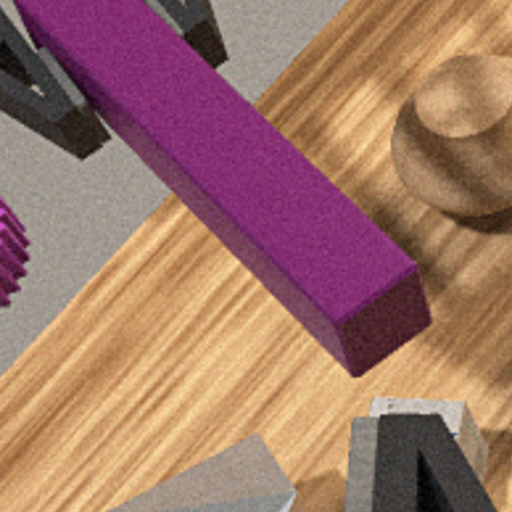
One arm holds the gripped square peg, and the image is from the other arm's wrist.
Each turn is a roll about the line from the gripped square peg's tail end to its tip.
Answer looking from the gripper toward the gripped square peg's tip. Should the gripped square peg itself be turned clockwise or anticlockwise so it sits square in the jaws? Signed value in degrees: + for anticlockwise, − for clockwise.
-7
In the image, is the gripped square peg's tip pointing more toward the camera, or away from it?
toward
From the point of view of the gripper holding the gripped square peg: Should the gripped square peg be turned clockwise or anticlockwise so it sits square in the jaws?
clockwise
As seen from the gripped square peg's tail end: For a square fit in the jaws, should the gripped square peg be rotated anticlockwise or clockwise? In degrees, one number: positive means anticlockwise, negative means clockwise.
-7
